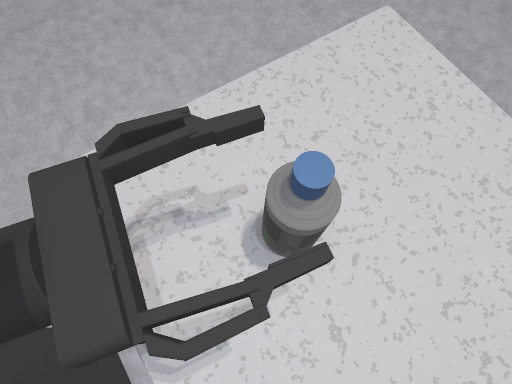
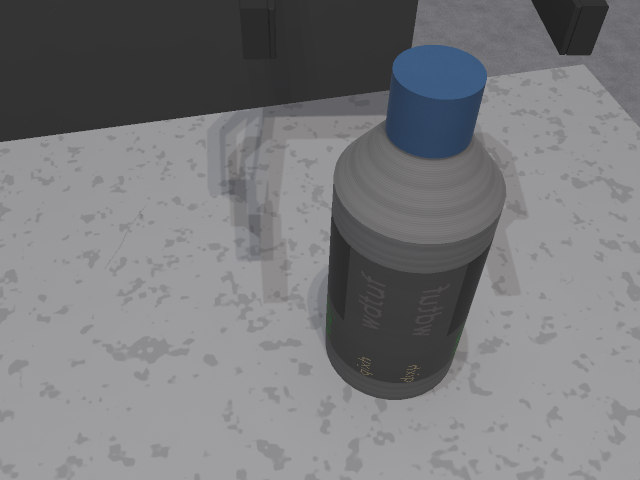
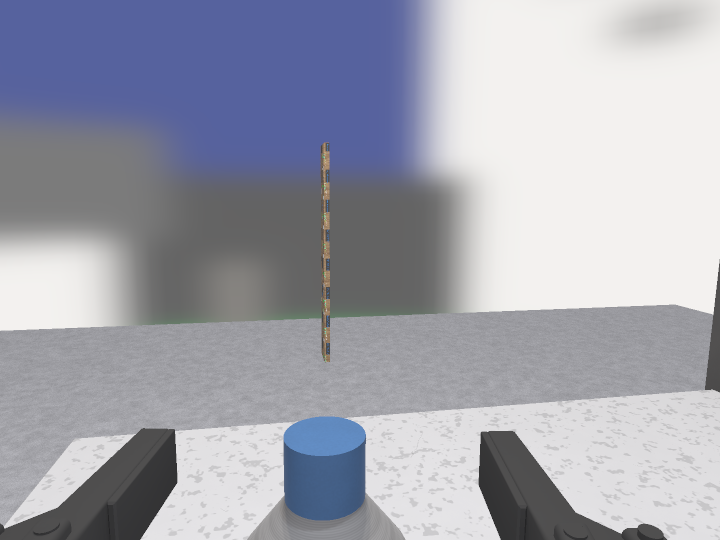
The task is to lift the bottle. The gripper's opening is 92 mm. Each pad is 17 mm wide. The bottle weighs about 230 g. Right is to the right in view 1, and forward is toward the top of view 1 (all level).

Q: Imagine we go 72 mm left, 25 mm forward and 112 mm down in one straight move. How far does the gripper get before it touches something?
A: All the way
